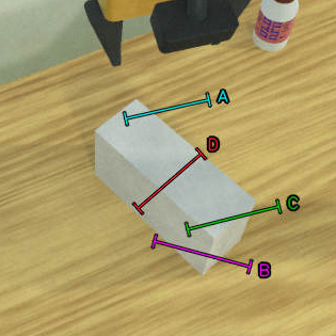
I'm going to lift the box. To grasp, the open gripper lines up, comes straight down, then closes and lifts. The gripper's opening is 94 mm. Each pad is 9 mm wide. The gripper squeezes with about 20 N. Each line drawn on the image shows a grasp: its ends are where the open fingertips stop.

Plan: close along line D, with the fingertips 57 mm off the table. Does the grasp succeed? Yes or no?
Yes
